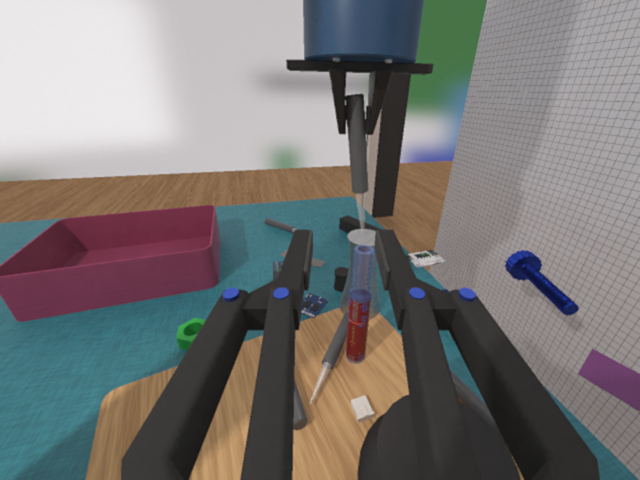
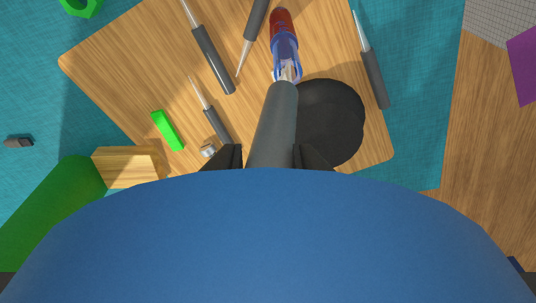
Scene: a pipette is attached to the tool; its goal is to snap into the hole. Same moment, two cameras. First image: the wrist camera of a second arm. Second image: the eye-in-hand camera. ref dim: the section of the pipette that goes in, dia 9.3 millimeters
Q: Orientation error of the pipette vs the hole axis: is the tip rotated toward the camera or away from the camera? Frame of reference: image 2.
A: Away
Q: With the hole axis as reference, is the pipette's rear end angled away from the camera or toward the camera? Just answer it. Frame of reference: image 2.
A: Toward
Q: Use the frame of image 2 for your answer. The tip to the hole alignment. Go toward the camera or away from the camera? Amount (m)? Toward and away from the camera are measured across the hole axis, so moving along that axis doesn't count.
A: Away, 0.010 m
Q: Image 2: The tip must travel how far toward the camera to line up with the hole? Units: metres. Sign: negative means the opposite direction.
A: -0.010
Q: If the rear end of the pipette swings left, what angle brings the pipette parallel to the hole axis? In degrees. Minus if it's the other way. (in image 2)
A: -7
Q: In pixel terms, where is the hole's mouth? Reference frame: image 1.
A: (364, 249)
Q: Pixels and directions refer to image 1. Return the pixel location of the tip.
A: (363, 236)
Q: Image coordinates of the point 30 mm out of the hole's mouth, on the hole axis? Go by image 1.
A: (366, 219)
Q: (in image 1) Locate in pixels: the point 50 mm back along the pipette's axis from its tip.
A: (359, 184)
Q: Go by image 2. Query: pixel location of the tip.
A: (288, 62)
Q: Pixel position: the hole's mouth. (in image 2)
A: (288, 73)
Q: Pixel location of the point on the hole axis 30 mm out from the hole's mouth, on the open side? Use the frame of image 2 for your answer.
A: (291, 95)
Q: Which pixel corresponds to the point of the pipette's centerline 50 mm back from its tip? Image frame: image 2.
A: (281, 100)
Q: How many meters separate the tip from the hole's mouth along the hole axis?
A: 0.008 m
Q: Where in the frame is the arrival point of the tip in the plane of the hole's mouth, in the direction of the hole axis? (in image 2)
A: (287, 57)
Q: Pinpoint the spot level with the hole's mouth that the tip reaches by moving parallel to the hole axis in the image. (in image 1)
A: (362, 243)
